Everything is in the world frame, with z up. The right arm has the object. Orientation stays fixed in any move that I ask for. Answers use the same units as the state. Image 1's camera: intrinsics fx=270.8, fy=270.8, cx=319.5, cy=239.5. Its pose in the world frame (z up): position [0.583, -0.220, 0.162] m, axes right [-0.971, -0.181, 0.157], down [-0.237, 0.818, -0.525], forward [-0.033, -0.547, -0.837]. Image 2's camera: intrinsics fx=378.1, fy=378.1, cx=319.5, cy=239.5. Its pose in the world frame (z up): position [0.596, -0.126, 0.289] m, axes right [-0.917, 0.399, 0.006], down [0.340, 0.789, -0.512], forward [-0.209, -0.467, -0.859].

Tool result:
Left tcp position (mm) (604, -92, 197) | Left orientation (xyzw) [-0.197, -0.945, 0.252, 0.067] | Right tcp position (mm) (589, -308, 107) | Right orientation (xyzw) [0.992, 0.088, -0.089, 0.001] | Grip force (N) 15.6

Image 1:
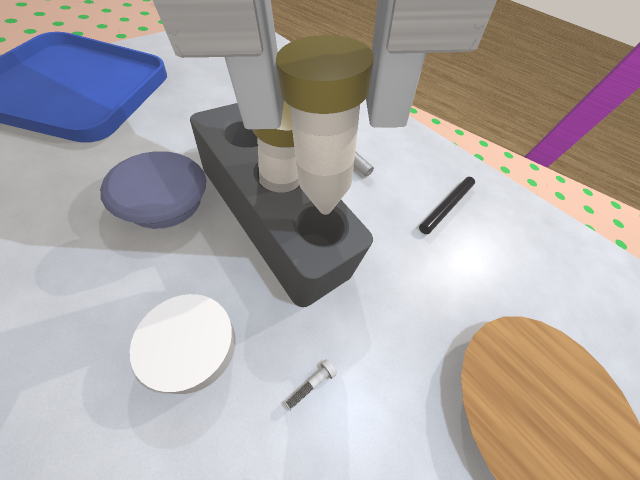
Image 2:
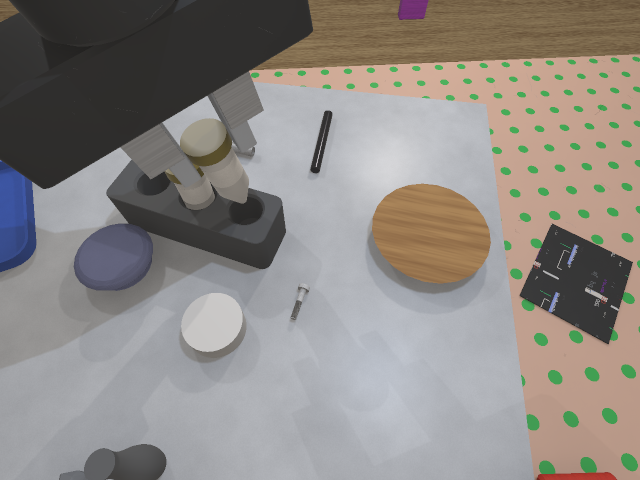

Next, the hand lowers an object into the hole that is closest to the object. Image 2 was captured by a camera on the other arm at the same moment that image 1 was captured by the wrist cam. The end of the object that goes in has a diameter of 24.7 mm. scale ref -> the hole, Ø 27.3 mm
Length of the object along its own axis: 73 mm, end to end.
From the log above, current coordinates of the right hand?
(589, -308, 107)
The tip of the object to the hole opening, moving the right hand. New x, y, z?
(589, -305, 99)
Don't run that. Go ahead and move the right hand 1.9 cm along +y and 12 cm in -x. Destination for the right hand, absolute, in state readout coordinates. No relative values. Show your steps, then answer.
Now at (589, -308, 107)
Move by (-120, 19, 0)
x: 589 - 120 = 469
y: -308 + 19 = -289
z: 107 + 0 = 107
=> (469, -289, 107)
